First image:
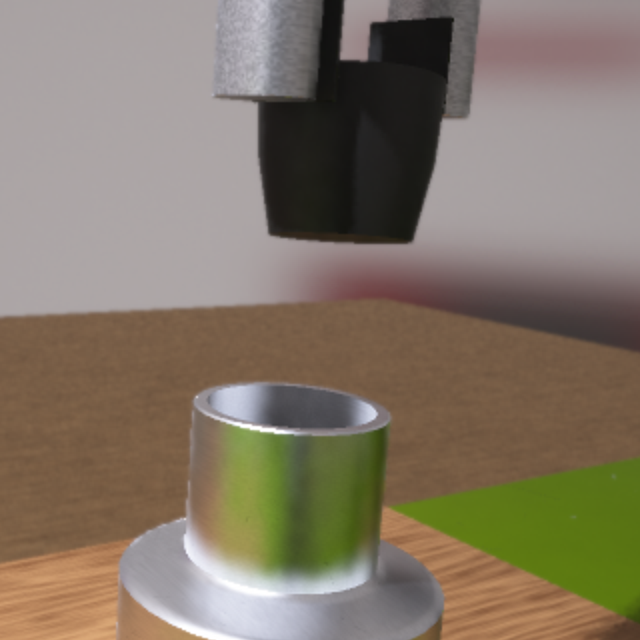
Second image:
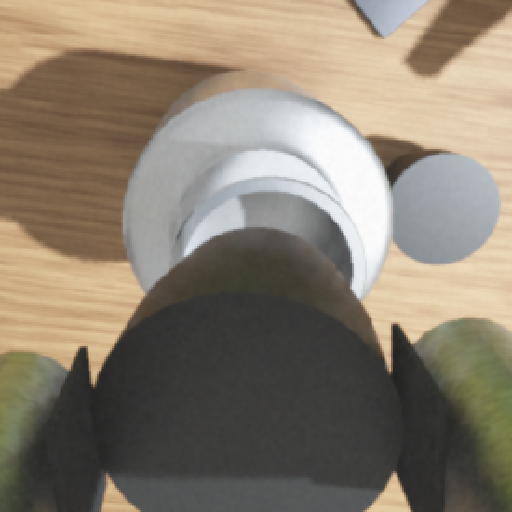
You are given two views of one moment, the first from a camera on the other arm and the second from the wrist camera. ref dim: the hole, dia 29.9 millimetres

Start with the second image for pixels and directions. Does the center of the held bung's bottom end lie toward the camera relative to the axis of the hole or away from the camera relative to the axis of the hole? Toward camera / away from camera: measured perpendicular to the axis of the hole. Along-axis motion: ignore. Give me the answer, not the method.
Toward
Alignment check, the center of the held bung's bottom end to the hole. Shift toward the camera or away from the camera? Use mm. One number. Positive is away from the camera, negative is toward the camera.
6
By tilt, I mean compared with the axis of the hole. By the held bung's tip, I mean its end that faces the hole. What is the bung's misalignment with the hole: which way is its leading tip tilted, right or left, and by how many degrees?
Right, 7 degrees
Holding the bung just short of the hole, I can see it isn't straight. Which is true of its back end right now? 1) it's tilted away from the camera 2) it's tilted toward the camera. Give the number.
1
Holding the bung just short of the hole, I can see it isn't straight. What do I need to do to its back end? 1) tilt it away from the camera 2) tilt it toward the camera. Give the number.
2
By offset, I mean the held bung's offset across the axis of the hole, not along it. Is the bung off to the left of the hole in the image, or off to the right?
It's off to the left.
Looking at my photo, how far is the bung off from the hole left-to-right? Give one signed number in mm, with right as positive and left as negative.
-3 mm
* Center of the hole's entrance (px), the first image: (290, 405)
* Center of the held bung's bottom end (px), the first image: (339, 238)
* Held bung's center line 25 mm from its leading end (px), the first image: (350, 91)
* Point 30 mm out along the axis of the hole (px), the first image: (303, 236)
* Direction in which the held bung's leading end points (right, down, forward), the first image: [-0.07, 1.00, 0.03]
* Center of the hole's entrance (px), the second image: (268, 274)
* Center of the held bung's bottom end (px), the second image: (257, 312)
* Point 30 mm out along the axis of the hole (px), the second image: (283, 345)
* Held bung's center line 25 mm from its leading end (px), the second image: (244, 424)
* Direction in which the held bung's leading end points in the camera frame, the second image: [0.09, -0.41, 0.91]
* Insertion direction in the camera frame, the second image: [-0.02, -0.32, 0.95]
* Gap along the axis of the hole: 30 mm
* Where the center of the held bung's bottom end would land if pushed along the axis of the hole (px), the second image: (247, 247)
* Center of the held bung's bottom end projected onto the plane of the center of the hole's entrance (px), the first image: (325, 409)
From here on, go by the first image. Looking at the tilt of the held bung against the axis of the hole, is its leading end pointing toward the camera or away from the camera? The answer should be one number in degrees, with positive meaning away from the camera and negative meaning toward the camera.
-8
